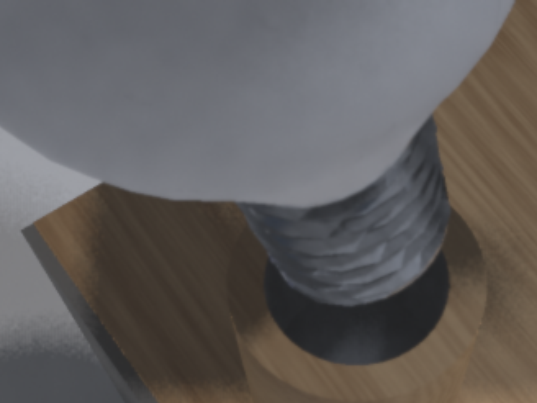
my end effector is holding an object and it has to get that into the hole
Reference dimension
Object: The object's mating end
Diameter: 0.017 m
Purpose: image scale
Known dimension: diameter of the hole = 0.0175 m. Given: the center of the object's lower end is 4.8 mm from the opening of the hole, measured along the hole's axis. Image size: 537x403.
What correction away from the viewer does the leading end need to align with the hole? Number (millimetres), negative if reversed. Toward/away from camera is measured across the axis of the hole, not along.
-3.0
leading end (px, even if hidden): (358, 223)
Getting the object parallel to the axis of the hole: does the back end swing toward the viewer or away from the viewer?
away
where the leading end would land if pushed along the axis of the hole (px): (357, 253)
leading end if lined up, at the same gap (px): (357, 252)
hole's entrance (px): (356, 280)
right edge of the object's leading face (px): (444, 214)
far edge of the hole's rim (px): (358, 200)
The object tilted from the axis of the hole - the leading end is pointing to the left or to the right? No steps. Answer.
right
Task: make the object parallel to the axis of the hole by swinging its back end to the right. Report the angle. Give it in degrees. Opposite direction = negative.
13
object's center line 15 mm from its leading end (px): (316, 116)
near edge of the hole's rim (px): (354, 365)
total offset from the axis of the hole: 3.0 mm
